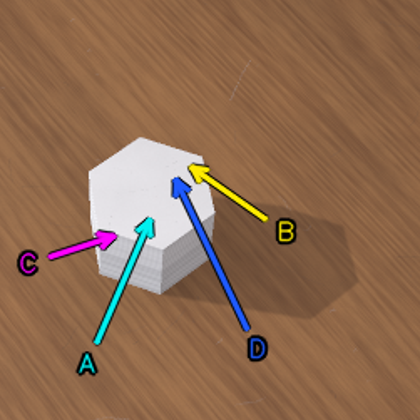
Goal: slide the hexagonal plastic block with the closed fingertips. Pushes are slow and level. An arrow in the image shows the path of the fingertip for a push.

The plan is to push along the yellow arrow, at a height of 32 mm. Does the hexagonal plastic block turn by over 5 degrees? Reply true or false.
true
